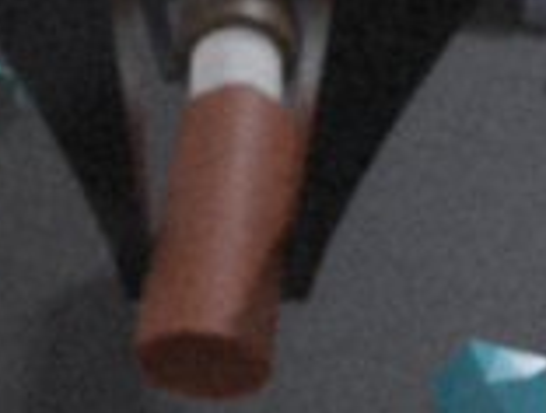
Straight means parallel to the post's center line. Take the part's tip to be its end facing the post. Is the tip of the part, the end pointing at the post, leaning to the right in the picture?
Yes
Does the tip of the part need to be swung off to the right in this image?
No.
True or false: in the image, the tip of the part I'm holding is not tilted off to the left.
True
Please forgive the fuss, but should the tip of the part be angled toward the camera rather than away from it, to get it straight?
No
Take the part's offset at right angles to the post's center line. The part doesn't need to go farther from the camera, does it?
Yes, it does.
